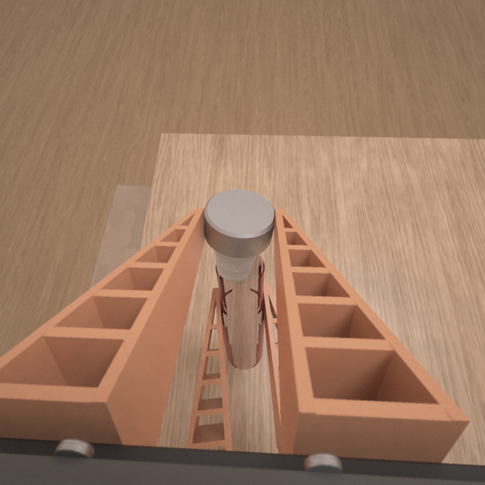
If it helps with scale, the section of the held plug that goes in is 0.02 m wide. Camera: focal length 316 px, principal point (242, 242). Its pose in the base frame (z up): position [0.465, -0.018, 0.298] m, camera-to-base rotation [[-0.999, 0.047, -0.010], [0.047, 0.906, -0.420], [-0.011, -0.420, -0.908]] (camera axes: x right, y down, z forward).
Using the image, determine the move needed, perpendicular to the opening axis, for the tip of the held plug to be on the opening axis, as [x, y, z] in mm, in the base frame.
[-3.1, -2.4, -0.6]
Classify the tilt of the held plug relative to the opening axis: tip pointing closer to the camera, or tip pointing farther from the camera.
Closer
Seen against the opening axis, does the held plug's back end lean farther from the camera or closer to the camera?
Farther
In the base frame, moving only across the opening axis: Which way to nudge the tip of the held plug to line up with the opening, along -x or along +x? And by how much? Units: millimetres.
-x, 3.1 mm
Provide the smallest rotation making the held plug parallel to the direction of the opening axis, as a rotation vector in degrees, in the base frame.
[-4, 7, 2]
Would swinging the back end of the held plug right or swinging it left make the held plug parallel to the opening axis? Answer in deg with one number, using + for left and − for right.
+7
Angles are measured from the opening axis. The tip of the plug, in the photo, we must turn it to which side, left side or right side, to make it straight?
right
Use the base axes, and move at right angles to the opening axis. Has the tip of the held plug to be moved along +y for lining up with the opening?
No
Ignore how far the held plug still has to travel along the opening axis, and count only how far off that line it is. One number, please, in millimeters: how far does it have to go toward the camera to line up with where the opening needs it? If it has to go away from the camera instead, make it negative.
-2.5 mm
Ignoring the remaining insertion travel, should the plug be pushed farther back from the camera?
Yes.
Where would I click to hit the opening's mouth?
(240, 265)
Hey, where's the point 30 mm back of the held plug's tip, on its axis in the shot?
(239, 221)
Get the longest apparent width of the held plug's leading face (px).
33 px
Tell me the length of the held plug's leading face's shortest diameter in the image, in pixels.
26 px
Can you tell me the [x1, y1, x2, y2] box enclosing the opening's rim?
[218, 249, 261, 284]
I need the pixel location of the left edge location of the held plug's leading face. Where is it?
(216, 267)
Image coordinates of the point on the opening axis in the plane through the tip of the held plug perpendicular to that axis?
(240, 263)
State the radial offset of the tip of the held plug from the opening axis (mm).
4.0 mm
